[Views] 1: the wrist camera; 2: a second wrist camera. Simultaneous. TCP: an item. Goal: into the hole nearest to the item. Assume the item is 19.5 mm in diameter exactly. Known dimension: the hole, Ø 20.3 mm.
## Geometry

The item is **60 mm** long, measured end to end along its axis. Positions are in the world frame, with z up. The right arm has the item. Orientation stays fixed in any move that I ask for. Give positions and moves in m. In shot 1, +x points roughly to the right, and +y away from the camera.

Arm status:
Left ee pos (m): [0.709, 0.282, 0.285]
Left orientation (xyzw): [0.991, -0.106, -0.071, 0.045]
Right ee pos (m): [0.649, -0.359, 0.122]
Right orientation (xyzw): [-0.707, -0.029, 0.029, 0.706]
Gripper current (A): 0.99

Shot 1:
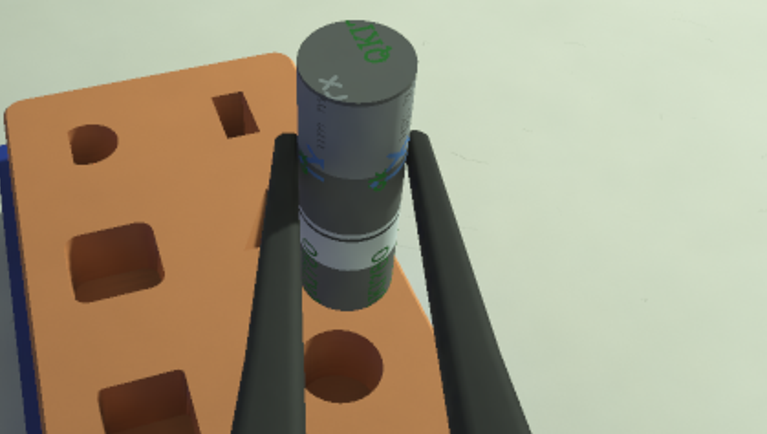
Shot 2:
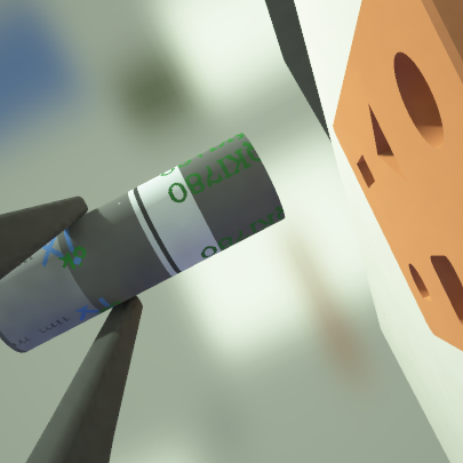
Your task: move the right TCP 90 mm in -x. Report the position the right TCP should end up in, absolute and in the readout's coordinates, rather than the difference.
[0.559, -0.359, 0.122]
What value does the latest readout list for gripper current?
0.99 A
